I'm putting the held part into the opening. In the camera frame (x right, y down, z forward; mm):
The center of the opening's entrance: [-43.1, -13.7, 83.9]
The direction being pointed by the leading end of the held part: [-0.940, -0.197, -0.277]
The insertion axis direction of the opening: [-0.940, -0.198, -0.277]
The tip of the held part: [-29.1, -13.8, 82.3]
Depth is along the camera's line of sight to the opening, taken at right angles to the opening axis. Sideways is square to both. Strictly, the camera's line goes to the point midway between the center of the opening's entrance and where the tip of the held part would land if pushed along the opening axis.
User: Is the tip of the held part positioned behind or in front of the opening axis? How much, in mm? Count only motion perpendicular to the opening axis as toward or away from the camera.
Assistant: 5.0 mm in front
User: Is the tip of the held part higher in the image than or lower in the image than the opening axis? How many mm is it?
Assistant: 3.3 mm higher
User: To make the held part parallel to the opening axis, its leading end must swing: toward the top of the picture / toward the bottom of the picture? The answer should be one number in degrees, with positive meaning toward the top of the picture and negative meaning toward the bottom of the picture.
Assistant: 0.0
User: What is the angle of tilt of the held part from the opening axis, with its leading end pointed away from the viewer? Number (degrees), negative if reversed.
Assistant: 0.0
